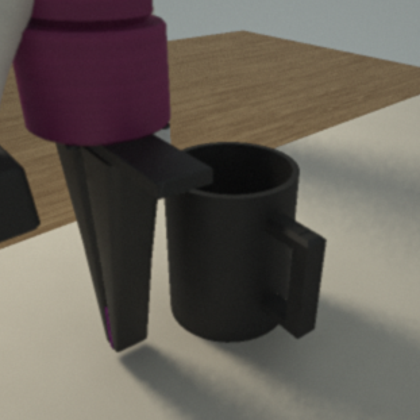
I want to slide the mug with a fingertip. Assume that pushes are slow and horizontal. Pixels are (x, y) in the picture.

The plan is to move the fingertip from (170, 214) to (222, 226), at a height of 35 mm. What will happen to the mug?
It slides, and turns clockwise by about 20° (seen from above).
